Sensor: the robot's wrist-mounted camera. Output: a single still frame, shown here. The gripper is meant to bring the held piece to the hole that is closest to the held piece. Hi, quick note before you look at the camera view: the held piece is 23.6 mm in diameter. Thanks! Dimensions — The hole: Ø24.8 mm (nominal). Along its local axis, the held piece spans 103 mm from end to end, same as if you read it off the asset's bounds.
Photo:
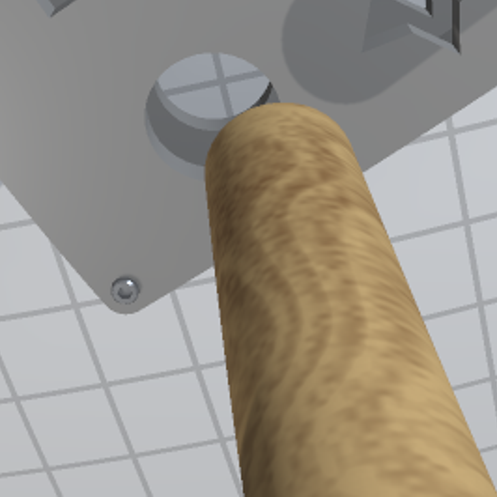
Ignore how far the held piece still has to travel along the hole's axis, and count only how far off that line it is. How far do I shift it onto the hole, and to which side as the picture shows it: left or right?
10.5 mm to the left

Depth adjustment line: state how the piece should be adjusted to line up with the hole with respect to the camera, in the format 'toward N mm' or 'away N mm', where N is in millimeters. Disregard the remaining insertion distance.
away 0.7 mm

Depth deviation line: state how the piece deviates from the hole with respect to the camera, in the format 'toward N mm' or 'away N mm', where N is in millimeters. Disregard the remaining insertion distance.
toward 0.7 mm

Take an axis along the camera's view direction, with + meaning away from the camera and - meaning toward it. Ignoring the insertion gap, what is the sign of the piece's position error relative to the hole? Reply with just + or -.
-

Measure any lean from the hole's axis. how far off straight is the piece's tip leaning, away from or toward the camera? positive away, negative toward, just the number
-4°

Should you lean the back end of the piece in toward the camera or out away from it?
toward

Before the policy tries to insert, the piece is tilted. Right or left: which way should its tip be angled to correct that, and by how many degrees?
Right, 3 degrees

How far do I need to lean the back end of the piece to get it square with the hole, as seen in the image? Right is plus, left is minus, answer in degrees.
-3°

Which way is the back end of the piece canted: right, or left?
It's canted right.
